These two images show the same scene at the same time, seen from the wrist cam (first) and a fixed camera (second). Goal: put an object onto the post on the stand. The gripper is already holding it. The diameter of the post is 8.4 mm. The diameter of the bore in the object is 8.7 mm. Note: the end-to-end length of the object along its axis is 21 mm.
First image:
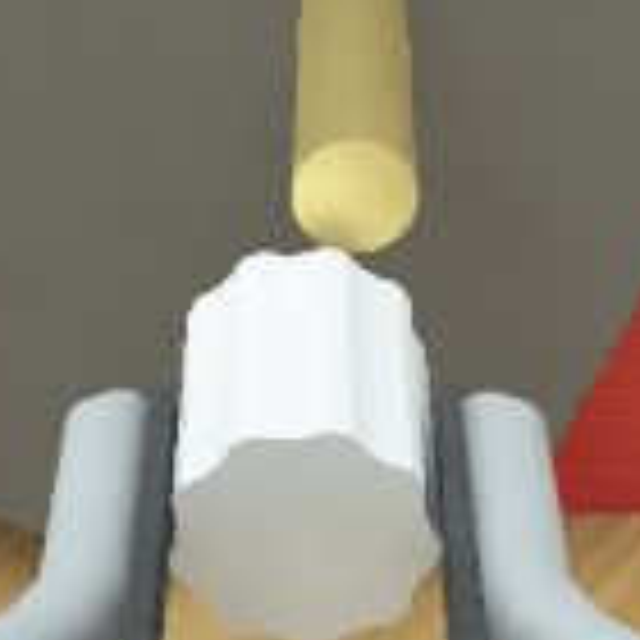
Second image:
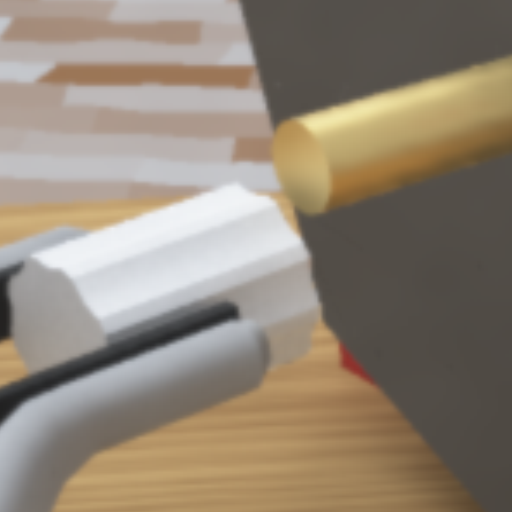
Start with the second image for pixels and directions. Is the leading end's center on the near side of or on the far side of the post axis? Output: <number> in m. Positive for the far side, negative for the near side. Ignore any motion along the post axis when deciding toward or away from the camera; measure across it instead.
0.008

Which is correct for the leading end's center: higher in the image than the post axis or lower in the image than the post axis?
Lower

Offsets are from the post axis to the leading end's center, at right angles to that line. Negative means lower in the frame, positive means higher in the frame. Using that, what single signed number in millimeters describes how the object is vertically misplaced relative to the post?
-8 mm
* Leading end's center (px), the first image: (303, 347)
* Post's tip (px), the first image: (354, 197)
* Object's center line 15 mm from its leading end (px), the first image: (303, 481)
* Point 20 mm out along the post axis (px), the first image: (355, 353)
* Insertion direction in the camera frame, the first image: [0.05, -0.45, 0.89]
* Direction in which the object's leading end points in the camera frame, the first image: [0.03, -0.48, 0.88]
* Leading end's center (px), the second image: (265, 272)
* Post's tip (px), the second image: (300, 167)
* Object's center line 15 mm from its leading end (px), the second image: (122, 326)
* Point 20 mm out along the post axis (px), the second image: (101, 227)
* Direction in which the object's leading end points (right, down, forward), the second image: [0.74, -0.33, 0.59]
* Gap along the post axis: 0.002 m
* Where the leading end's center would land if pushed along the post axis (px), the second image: (281, 267)
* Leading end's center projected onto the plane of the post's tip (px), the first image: (303, 335)

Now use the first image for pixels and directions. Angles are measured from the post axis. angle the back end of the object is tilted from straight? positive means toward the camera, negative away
-2.2°

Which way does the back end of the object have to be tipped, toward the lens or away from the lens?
Toward the lens

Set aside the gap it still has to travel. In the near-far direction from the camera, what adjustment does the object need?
Move it nearer the camera.
